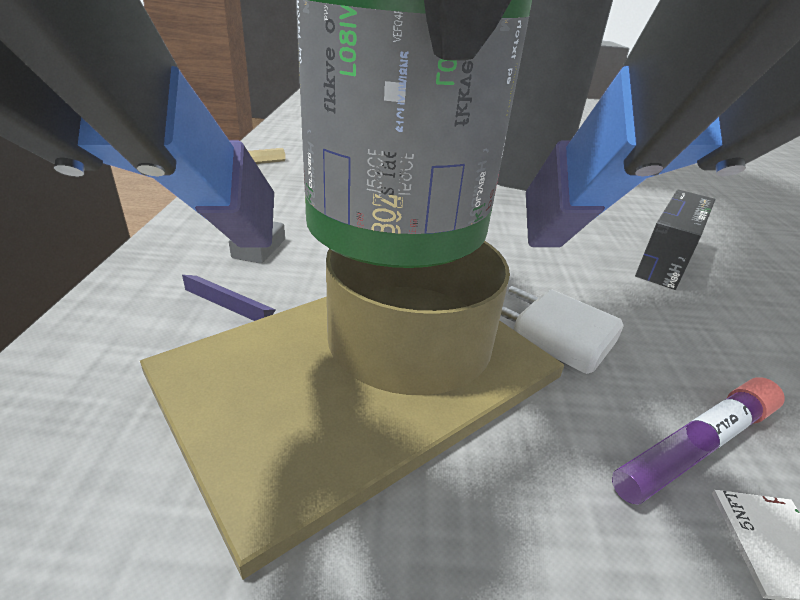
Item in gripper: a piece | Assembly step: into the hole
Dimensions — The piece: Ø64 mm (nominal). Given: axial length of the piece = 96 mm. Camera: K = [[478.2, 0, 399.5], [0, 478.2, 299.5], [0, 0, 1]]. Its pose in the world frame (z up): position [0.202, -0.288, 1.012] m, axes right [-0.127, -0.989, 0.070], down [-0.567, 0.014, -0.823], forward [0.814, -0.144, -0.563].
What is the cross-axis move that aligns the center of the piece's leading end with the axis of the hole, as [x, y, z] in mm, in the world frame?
[-2.0, -8.6, 0.0]
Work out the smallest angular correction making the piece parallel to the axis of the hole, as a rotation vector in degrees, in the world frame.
[0, 0, 0]
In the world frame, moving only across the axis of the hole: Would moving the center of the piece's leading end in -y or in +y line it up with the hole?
-y
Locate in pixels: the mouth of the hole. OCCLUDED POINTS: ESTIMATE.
[418, 259]
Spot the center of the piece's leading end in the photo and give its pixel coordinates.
[397, 225]
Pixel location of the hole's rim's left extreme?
[331, 252]
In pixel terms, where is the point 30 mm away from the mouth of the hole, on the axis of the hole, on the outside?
[426, 182]
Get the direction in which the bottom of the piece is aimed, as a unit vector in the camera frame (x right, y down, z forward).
[-0.07, 0.82, 0.56]
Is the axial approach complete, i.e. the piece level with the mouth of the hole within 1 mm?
No
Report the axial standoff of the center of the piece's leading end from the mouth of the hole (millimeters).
13 mm
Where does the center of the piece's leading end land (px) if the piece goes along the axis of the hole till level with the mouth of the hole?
[394, 257]
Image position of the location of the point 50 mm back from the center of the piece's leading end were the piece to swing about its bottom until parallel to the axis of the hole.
[408, 72]
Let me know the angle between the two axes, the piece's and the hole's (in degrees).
0.0 deg
